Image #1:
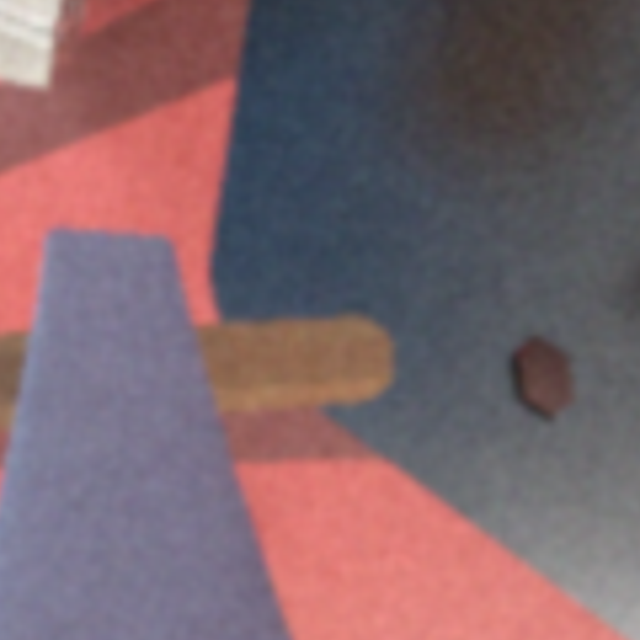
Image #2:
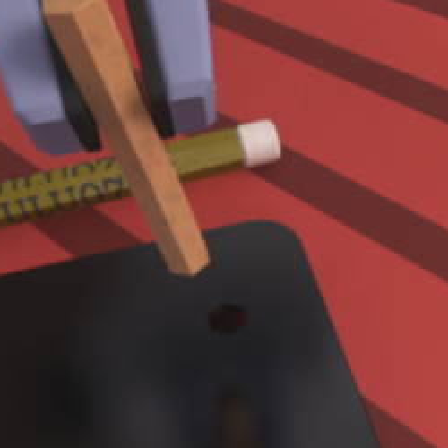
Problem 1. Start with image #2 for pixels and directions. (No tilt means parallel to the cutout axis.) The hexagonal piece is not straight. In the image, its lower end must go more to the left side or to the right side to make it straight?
left

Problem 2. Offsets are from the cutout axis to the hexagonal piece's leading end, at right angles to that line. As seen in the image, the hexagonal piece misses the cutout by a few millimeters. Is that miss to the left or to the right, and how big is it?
To the left, 3.9 mm

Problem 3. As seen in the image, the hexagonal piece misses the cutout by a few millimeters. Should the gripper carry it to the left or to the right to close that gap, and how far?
To the right, 3.9 mm

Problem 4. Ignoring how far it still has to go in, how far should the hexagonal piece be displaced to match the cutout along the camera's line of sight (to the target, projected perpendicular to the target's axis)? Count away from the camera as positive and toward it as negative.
+4.2 mm

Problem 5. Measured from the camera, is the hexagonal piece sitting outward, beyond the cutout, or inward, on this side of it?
Inward

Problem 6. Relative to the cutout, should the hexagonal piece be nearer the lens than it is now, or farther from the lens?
Farther

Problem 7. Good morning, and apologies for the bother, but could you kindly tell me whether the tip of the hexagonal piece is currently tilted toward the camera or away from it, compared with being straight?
Away
